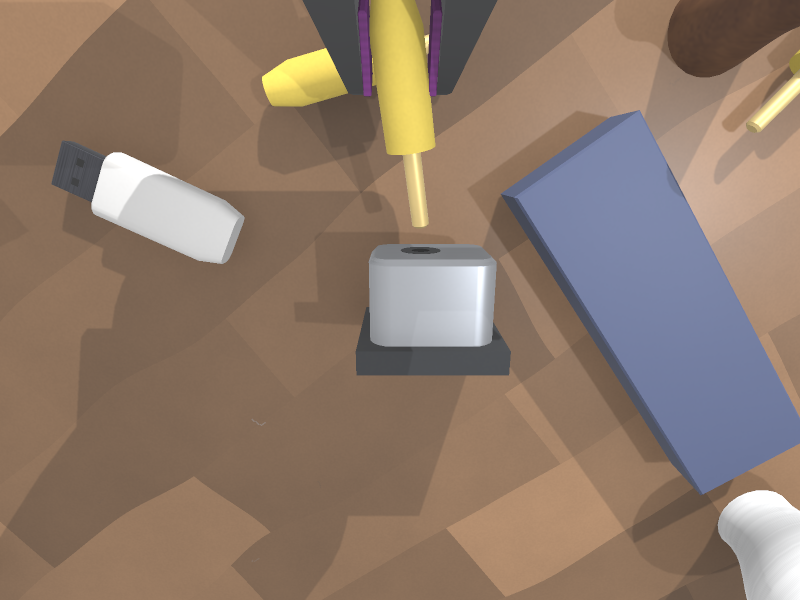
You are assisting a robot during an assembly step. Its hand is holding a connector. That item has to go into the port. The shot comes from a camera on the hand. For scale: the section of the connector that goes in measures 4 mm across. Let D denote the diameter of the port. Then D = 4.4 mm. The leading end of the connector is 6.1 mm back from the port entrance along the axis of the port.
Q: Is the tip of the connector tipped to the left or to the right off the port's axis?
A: right
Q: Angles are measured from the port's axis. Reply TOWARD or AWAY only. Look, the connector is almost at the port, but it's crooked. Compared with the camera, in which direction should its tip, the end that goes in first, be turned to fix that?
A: TOWARD
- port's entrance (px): (420, 250)
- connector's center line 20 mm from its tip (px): (409, 139)
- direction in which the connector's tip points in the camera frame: [0.14, 0.86, 0.49]
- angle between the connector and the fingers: 29 degrees
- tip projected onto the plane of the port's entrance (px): (420, 251)
